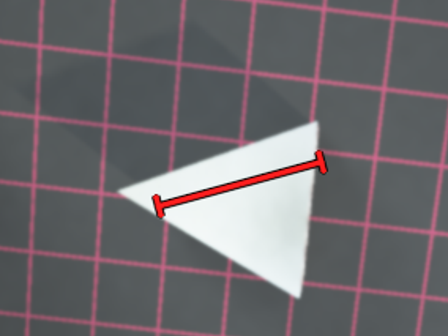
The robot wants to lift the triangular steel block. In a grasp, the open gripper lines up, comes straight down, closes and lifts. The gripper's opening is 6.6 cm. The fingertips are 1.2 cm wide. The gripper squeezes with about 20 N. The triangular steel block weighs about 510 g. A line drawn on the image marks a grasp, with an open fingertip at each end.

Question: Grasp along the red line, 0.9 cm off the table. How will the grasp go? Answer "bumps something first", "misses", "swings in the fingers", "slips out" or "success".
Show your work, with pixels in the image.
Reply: Open fingertips: [158, 206] and [321, 162]
Way in: a finger hits the triangular steel block at [135, 192].
Answer: bumps something first
